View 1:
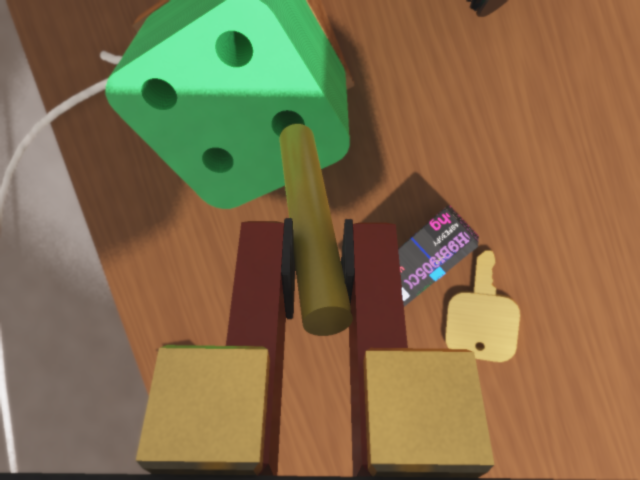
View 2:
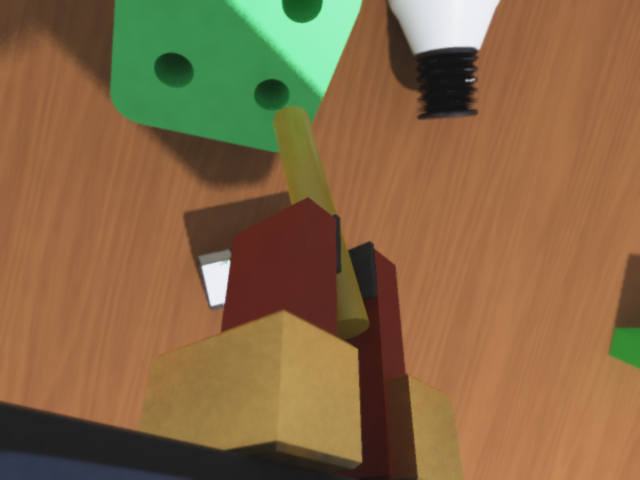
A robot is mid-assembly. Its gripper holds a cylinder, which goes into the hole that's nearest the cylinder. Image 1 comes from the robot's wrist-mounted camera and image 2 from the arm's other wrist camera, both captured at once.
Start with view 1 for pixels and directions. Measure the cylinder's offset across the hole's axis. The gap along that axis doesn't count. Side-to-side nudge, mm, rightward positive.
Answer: -3 mm
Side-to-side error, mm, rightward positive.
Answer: 3 mm
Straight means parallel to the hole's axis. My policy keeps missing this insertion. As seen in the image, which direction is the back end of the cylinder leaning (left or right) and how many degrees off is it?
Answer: Right, 8 degrees
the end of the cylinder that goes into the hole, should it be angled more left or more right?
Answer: right
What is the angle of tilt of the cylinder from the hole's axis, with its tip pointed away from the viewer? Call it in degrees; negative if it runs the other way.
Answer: 1
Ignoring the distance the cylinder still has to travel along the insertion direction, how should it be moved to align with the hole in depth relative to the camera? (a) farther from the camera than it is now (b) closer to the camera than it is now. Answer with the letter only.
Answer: a
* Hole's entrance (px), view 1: (288, 125)
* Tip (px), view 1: (296, 139)
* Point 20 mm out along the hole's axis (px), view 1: (284, 161)
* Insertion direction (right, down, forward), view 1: [0.01, -0.72, 0.69]
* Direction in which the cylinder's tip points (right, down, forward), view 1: [-0.13, -0.71, 0.69]
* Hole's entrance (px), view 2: (271, 95)
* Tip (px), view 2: (290, 120)
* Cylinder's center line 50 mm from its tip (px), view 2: (327, 258)
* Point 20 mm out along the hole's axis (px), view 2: (275, 134)
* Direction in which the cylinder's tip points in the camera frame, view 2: [-0.21, -0.81, 0.55]
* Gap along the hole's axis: 13 mm
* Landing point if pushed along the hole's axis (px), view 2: (287, 95)
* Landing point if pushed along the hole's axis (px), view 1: (298, 116)
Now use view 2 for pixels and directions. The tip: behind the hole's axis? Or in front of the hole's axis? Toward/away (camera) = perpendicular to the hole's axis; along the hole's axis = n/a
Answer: Behind
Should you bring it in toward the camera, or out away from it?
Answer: In toward the camera
